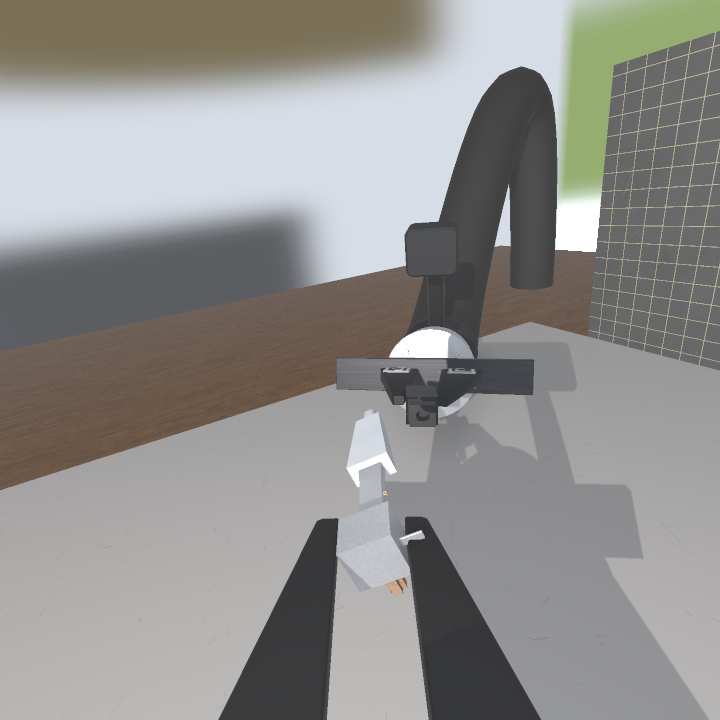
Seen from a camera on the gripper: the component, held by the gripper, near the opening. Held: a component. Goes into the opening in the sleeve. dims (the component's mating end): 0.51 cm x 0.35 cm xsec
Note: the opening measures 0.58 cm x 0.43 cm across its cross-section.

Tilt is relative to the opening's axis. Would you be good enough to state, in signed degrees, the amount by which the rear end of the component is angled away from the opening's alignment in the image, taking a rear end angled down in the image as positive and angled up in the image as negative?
+15°
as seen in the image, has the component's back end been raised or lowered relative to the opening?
it's been lowered.
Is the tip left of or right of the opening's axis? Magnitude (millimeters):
Left, 21.5 mm
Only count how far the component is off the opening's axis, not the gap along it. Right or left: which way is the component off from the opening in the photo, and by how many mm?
Left, 21.5 mm
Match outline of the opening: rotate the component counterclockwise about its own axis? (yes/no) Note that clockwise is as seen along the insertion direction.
No
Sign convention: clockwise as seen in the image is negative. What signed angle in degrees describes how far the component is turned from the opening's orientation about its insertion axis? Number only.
24
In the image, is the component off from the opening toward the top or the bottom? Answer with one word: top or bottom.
top
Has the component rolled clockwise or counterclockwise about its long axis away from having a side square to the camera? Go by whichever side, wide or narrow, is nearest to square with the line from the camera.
Counterclockwise
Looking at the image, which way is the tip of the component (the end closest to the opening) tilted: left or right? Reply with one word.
left
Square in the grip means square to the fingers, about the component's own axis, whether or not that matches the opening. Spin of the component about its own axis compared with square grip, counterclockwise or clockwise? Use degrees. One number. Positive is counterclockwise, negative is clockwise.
24
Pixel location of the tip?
(369, 413)
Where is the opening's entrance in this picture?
(422, 416)
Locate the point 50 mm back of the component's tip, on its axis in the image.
(372, 495)
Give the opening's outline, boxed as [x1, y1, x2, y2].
[415, 410, 429, 421]
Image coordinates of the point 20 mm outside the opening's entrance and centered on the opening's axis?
(424, 429)
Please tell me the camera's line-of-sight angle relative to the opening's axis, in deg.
14 deg
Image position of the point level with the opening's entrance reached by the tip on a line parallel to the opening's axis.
(370, 410)
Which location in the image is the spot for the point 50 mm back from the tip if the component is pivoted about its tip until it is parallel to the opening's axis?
(354, 455)
